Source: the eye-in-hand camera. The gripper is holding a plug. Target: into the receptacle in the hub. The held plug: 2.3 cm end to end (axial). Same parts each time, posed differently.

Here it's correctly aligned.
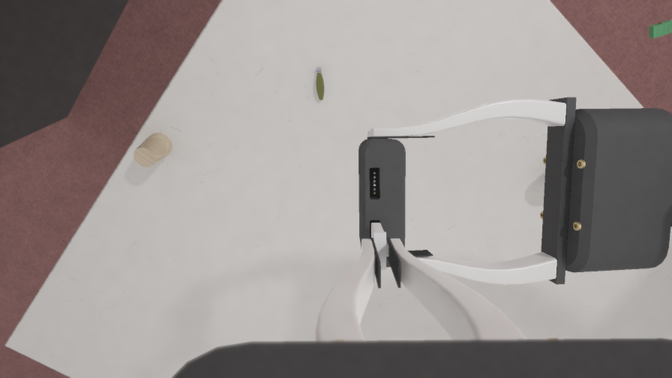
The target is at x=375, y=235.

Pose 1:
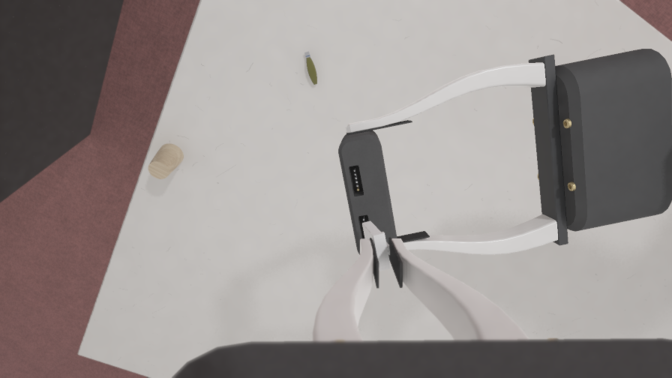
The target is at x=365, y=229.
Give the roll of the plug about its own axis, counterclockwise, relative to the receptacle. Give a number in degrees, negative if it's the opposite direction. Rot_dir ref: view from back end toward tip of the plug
0

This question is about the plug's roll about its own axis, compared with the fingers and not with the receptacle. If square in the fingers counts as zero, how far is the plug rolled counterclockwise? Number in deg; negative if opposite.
10

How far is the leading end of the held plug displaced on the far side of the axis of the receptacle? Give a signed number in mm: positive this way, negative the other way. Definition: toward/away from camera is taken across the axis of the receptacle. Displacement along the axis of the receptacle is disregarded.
-0.3

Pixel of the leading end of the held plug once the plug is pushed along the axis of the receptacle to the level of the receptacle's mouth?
x=368, y=229

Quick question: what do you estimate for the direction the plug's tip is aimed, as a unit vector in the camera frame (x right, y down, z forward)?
[-0.16, -0.18, 0.97]

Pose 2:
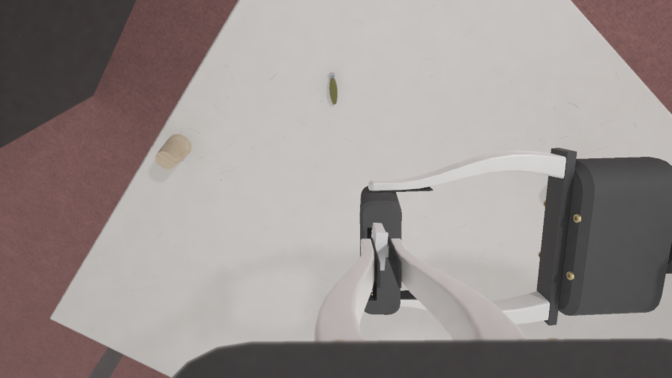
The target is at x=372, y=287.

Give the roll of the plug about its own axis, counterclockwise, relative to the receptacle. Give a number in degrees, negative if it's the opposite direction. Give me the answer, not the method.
-6

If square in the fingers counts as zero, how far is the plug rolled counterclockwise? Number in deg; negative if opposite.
-6

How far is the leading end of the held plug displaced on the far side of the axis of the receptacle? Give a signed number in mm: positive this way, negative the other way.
-32.5

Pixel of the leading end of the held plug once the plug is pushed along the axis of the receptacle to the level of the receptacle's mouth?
x=375, y=229

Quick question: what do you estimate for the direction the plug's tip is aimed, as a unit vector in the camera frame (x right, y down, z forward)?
[0.02, -0.13, 0.99]
